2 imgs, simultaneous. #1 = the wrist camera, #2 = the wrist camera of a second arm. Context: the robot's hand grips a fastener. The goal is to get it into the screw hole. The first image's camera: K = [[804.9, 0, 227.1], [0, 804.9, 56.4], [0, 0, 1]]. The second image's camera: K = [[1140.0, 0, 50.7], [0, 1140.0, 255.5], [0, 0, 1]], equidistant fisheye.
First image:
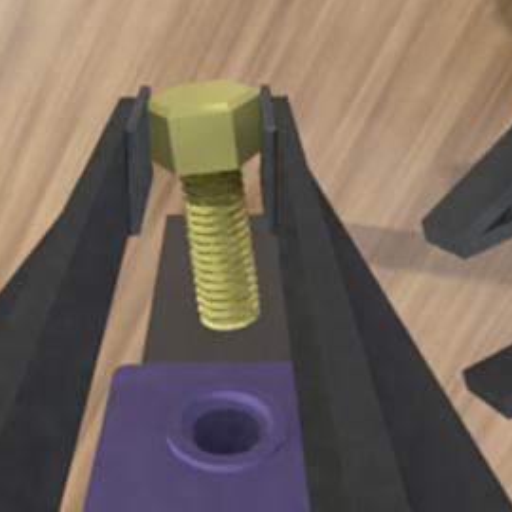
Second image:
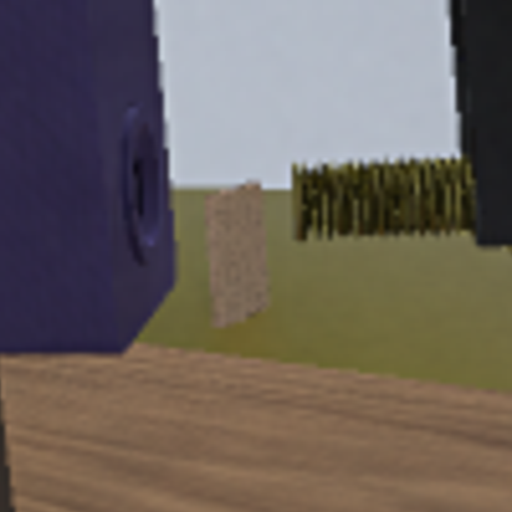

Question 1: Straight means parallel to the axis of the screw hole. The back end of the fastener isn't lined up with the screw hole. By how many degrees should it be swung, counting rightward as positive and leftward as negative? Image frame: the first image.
+7°
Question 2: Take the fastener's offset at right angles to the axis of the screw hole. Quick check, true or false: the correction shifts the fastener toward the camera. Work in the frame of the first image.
True
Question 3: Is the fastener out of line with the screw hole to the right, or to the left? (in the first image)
right
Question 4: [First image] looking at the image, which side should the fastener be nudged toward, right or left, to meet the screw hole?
left
